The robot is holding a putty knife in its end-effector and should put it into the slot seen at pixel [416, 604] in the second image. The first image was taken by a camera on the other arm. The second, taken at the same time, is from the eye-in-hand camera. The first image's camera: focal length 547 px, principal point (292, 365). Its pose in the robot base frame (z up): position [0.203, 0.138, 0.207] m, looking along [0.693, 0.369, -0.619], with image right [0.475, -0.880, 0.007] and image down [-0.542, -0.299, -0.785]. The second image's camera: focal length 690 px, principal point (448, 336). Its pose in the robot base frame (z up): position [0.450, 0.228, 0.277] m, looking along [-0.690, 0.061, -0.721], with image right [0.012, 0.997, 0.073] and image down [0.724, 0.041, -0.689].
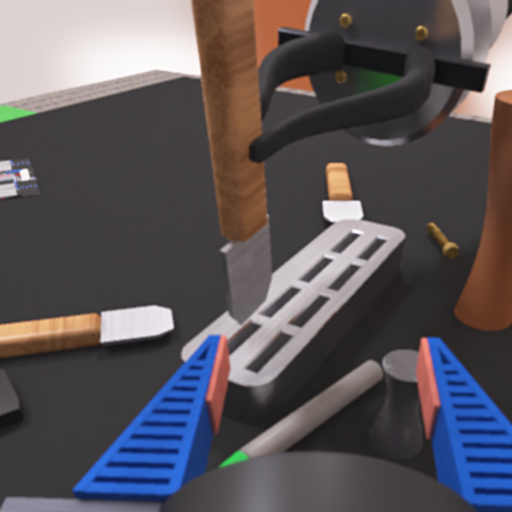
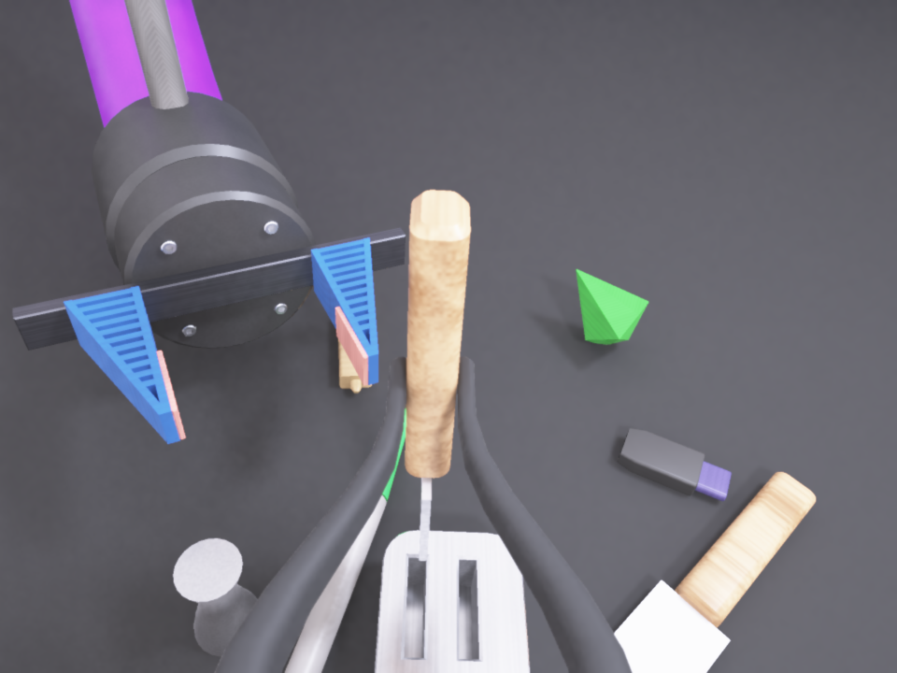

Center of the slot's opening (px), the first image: (270, 350)
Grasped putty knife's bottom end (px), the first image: (252, 312)
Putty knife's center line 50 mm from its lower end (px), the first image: (241, 189)
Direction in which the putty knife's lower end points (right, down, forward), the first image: [0.03, 0.72, 0.69]
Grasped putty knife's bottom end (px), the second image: (423, 533)
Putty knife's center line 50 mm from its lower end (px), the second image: (429, 415)
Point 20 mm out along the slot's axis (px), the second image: (418, 575)
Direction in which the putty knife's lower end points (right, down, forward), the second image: [-0.05, 0.76, 0.65]
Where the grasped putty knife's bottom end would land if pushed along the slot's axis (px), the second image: (419, 571)
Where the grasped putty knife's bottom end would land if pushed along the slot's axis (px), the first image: (255, 362)

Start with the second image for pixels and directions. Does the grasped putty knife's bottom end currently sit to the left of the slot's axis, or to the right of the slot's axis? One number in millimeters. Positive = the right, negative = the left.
+0.2

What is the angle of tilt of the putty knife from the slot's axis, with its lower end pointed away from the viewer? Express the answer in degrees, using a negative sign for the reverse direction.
-6

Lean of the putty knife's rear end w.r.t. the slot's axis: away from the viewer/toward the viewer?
Away

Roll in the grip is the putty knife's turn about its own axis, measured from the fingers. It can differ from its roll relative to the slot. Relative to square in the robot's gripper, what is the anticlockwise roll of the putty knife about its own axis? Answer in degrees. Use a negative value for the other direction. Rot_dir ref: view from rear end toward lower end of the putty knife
0

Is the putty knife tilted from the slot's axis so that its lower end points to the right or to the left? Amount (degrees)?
Right, 1°

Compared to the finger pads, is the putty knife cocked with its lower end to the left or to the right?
Left

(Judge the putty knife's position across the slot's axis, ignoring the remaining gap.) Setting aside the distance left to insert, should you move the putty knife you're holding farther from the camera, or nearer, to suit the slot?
Nearer

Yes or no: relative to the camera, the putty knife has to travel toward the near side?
Yes
